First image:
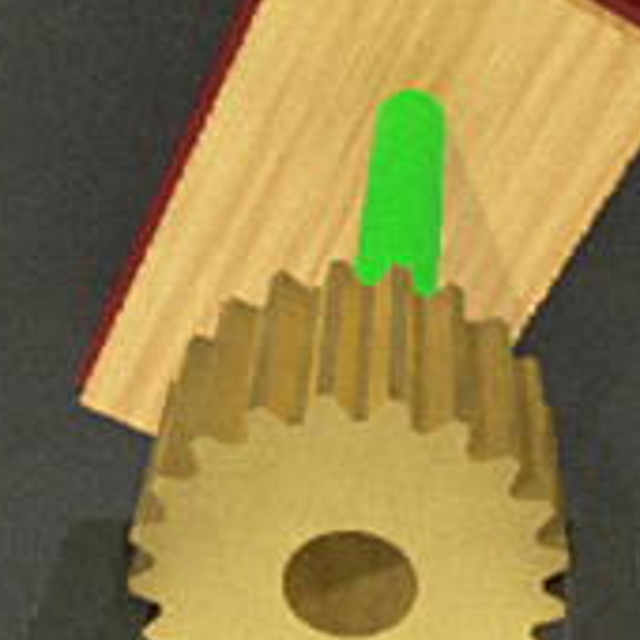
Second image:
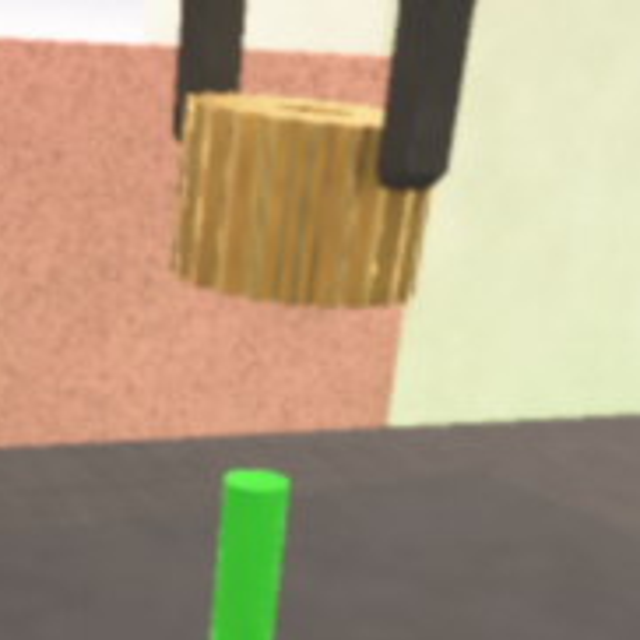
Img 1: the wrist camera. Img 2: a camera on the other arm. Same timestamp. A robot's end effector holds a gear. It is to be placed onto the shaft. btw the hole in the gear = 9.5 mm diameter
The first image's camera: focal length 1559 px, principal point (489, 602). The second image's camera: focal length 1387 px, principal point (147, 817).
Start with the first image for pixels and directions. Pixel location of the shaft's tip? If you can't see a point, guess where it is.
(390, 327)
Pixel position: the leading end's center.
(360, 437)
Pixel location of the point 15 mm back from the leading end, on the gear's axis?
(352, 548)
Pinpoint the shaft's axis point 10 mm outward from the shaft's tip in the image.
(384, 383)
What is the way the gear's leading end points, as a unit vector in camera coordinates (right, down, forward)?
[-0.03, -0.62, 0.79]
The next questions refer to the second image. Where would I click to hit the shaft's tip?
(256, 480)
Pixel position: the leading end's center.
(291, 281)
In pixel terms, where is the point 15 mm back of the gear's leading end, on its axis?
(309, 150)
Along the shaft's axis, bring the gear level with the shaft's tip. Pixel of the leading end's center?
(272, 474)
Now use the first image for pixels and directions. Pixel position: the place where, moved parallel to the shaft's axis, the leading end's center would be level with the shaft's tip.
(377, 291)
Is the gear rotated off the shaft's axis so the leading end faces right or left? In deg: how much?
left, 2°
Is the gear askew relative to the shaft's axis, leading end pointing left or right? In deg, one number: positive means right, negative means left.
-2
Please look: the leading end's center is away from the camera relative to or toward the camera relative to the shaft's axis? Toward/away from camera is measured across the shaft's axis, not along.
toward
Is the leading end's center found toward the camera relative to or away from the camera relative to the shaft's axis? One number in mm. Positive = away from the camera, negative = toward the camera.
-4
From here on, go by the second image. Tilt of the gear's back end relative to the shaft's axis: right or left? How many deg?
right, 2°
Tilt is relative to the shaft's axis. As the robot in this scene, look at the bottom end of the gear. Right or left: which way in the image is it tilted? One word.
left
